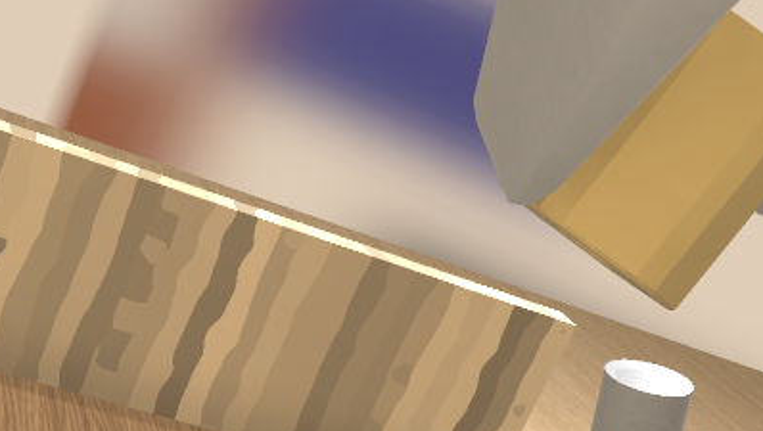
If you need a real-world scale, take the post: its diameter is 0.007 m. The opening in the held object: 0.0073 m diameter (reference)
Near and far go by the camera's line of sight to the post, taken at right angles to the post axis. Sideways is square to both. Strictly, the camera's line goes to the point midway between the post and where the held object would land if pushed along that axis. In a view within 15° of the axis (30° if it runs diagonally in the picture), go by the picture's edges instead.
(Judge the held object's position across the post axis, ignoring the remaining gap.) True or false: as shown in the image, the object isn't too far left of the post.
False
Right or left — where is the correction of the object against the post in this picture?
Right
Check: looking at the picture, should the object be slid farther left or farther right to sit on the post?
Farther right
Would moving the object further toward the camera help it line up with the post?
No
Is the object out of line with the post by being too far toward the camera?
Yes
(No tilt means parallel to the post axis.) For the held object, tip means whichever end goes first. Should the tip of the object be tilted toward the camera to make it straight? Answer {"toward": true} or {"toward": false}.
{"toward": false}
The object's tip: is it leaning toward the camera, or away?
toward
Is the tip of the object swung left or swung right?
It's swung left.
